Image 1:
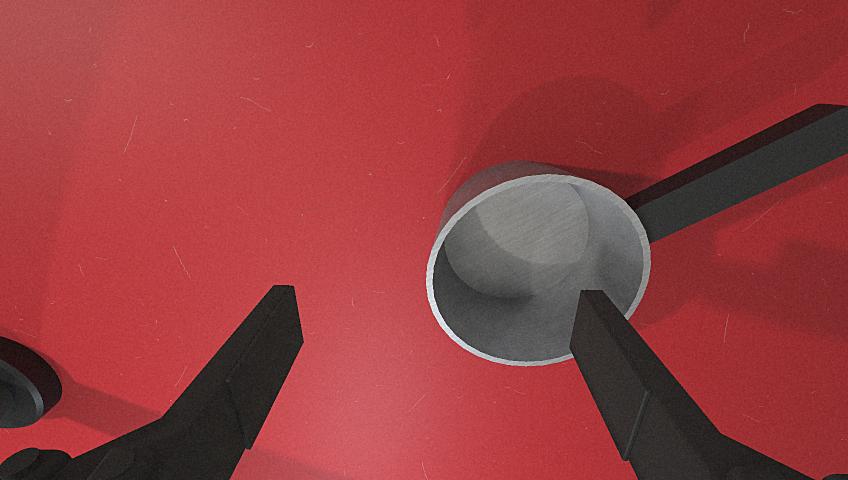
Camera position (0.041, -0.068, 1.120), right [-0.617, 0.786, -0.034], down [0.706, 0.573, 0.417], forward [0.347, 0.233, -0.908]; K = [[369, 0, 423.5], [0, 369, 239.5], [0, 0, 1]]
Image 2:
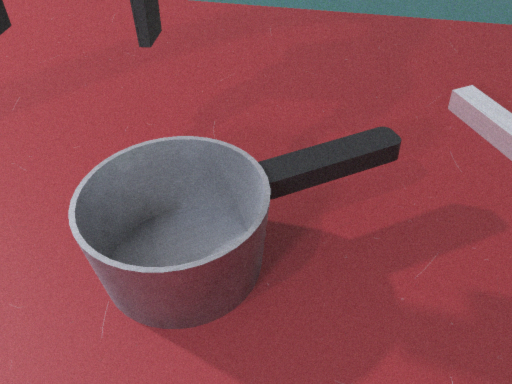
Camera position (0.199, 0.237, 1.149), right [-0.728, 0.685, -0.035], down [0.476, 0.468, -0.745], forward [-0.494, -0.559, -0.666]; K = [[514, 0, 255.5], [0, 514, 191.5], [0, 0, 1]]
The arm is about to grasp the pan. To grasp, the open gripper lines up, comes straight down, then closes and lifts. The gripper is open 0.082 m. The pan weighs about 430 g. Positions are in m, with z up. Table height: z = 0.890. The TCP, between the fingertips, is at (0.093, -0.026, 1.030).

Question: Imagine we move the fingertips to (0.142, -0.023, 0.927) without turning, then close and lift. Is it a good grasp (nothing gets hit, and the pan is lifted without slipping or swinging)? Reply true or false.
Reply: true

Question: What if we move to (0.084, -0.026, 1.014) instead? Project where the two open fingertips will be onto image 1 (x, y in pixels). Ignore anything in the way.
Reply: (330, 267) and (581, 271)

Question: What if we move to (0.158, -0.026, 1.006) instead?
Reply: (241, 378) and (436, 382)

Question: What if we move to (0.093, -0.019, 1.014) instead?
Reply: (333, 298) and (573, 301)

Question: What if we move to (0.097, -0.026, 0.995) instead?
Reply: (325, 267) and (536, 269)
